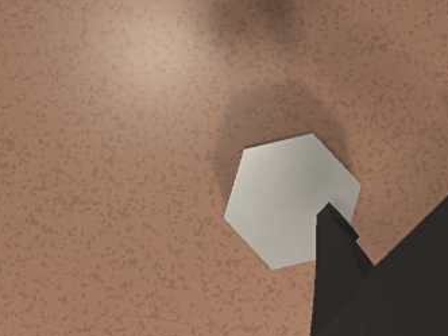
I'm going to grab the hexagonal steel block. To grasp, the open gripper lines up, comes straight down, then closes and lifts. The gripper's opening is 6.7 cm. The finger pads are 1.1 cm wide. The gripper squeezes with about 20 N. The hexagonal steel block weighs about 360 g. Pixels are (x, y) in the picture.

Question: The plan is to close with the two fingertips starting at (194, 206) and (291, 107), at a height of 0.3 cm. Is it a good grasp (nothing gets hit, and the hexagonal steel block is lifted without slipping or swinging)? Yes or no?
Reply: No
